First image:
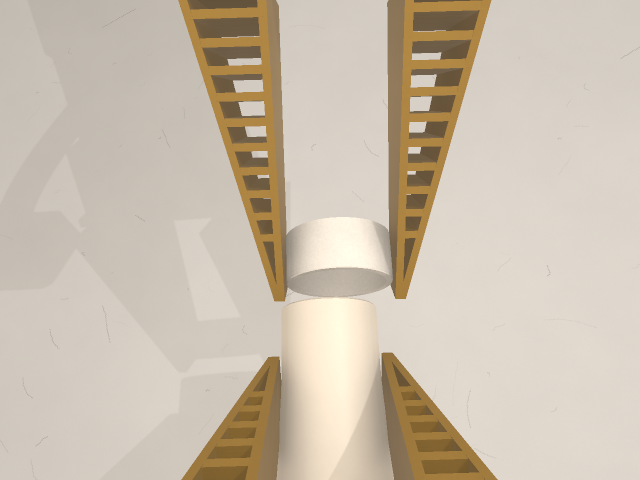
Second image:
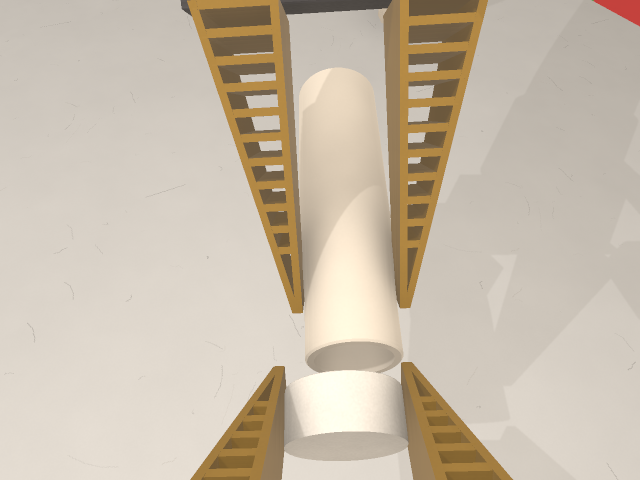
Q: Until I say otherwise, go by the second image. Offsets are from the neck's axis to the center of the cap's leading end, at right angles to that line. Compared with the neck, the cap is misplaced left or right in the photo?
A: Left
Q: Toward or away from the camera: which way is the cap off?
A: Away from the camera
